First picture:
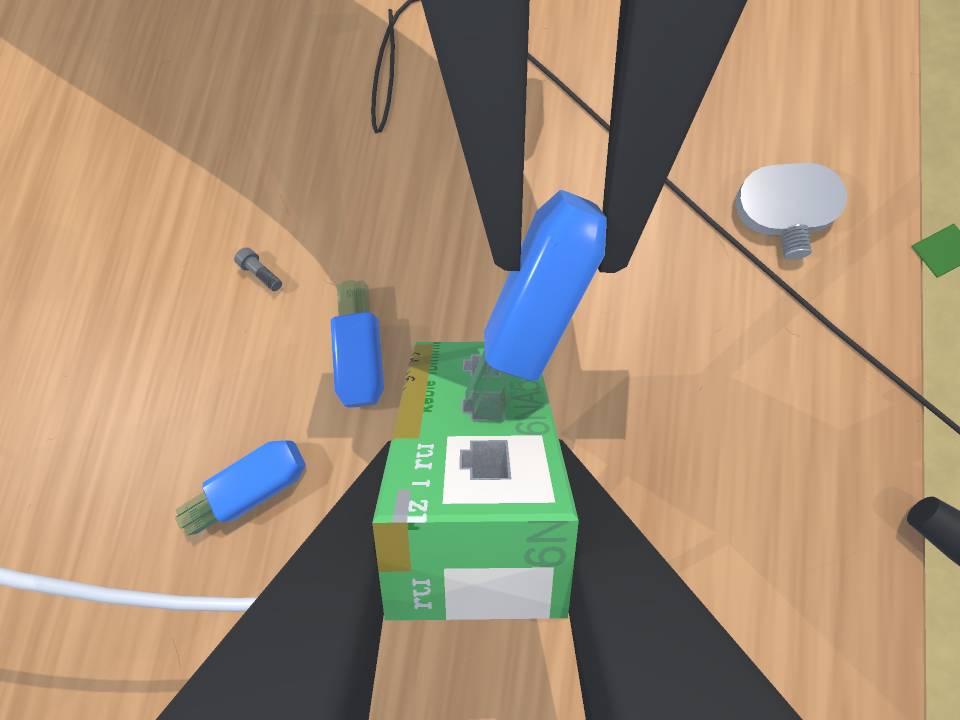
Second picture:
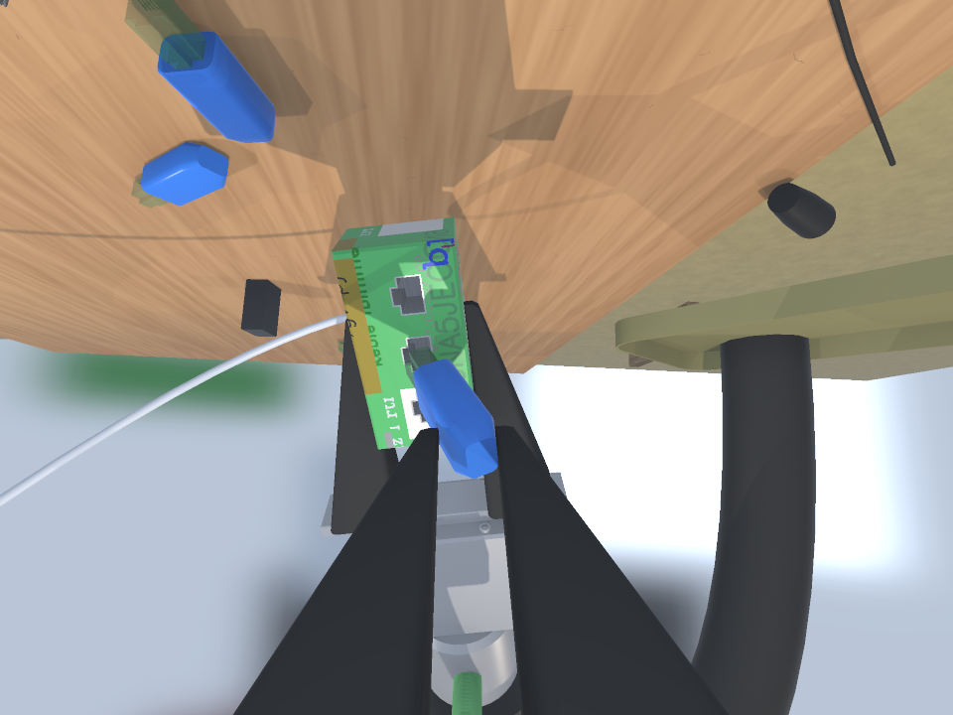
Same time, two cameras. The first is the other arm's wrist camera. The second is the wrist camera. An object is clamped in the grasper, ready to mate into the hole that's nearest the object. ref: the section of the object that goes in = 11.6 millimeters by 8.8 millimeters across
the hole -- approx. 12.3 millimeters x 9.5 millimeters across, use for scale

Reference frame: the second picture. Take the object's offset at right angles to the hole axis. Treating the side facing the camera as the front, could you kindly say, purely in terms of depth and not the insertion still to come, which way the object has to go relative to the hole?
Toward the front
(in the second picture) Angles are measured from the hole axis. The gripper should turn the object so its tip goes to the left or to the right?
So the tip goes to the right.
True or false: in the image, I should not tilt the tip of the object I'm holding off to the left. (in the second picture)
True
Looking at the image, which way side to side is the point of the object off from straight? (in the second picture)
Left
